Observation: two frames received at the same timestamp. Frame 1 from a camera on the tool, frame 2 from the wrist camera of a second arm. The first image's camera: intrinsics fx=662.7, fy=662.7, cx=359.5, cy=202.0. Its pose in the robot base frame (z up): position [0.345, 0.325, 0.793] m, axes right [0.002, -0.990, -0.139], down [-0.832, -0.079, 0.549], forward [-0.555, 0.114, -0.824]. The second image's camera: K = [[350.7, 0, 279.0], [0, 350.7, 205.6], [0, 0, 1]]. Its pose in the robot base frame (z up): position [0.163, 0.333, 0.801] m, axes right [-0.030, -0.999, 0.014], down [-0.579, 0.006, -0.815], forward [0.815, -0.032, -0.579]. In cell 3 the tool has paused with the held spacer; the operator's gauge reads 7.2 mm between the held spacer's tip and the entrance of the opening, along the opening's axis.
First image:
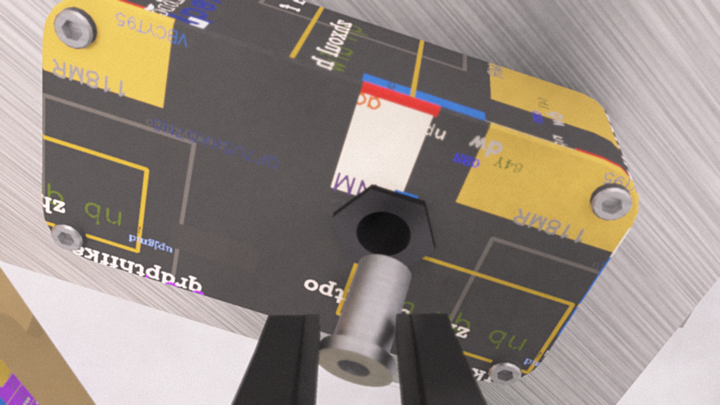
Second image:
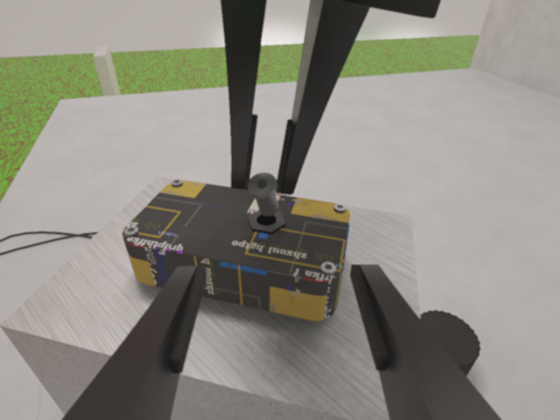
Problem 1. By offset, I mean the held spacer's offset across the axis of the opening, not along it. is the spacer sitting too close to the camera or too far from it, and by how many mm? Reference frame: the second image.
too close to the camera, 1 mm
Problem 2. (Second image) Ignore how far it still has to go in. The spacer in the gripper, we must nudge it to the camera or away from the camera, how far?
Away from the camera, 1 mm.
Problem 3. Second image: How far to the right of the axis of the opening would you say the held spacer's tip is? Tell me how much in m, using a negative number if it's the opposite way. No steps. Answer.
0.001
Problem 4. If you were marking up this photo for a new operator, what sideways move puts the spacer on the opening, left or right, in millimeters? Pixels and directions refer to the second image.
Left, 1 mm
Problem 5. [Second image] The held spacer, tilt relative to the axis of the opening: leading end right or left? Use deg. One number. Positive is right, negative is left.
9
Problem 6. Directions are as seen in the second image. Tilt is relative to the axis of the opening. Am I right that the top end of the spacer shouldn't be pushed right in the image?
No
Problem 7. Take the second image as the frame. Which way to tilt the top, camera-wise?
Away from the camera.
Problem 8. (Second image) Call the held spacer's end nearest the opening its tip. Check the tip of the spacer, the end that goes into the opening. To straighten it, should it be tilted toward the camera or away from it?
Toward the camera
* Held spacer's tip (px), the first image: [384, 270]
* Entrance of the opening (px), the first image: [383, 234]
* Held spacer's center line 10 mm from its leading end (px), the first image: [366, 328]
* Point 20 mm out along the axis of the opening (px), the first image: [367, 322]
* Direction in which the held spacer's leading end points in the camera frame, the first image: [0.29, -0.77, 0.57]
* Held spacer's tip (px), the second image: [268, 208]
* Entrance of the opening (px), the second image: [266, 219]
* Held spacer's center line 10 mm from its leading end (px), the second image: [264, 193]
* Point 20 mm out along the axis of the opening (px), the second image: [266, 179]
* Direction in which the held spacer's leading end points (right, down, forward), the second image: [0.13, 0.57, 0.81]
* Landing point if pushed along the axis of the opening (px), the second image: [268, 221]
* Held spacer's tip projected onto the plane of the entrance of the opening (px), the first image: [389, 242]
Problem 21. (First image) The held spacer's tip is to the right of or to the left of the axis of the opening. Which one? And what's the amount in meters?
0.001 m right
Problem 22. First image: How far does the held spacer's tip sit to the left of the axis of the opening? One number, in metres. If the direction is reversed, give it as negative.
-0.001
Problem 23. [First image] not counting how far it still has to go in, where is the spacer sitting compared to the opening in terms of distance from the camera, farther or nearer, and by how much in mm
farther, 1 mm
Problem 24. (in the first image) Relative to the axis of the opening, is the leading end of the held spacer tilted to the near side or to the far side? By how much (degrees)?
20° to the near side
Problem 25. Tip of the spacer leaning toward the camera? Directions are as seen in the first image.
Yes
